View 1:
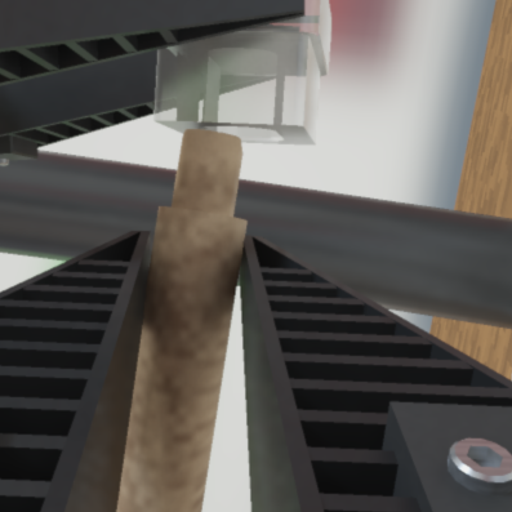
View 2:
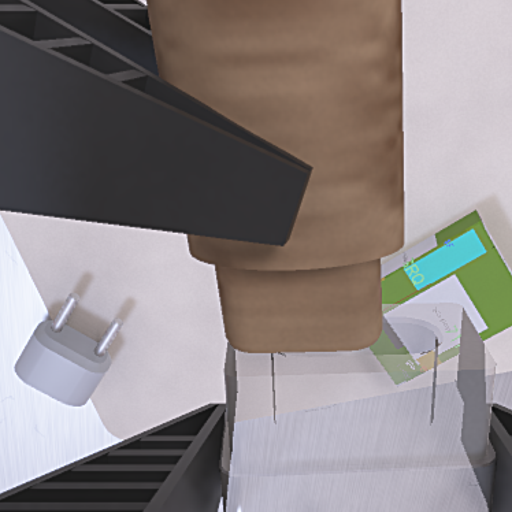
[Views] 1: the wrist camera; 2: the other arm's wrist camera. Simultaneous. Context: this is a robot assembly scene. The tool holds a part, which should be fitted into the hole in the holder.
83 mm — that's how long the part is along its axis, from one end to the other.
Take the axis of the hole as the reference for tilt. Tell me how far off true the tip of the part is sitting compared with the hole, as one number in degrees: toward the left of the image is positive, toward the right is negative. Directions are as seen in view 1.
-5°
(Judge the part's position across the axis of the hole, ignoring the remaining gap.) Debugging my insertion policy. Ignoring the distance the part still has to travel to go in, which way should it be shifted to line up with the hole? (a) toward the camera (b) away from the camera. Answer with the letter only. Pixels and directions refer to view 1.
b
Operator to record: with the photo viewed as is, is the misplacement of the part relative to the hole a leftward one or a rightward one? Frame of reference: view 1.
Leftward
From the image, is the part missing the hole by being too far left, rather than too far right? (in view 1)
Yes
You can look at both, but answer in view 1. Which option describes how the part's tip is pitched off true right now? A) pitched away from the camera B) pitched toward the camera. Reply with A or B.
A
